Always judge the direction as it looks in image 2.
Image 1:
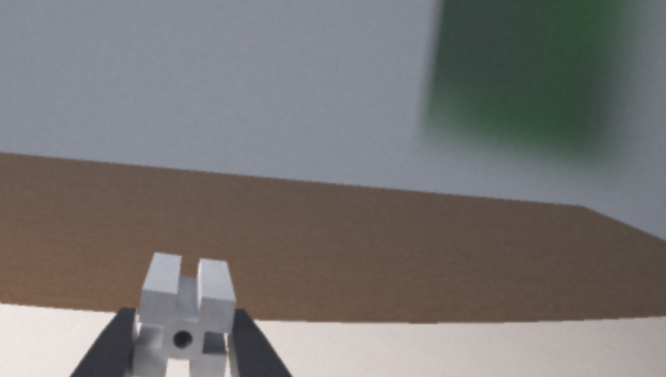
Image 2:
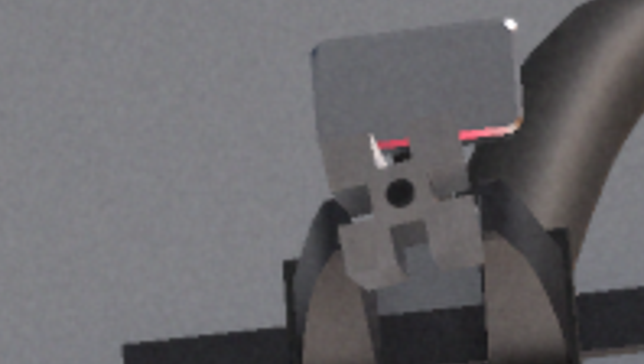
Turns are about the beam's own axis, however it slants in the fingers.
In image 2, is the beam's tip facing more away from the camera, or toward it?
toward
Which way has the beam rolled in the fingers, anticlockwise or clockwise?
anticlockwise
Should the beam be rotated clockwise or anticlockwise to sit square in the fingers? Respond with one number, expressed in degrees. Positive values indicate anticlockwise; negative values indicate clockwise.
-7
